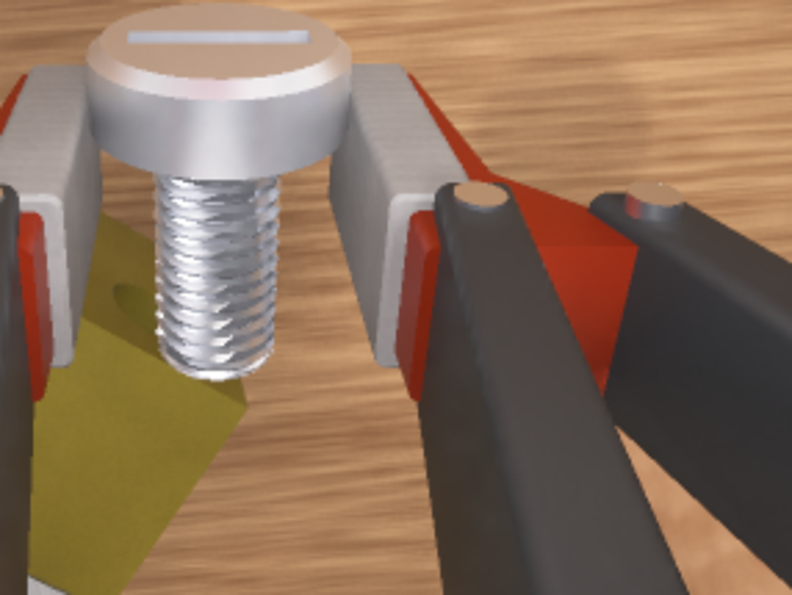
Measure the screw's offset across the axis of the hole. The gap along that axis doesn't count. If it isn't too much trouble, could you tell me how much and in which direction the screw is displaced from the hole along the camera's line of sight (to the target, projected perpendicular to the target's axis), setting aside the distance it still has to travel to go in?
18.3 mm toward the camera
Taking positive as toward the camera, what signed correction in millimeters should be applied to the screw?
-18.3 mm
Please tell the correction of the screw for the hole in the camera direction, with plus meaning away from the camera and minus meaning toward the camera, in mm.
+18.3 mm
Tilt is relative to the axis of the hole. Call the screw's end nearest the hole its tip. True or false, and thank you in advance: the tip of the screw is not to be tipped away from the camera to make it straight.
True
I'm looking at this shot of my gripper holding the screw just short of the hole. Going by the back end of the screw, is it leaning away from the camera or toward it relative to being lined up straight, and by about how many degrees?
Toward the camera, 23°
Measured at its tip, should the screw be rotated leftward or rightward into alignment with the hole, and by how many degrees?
Leftward, 27°
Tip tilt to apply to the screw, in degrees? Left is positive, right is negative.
+27°
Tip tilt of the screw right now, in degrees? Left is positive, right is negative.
-27°
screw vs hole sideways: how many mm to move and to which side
8.8 mm, left
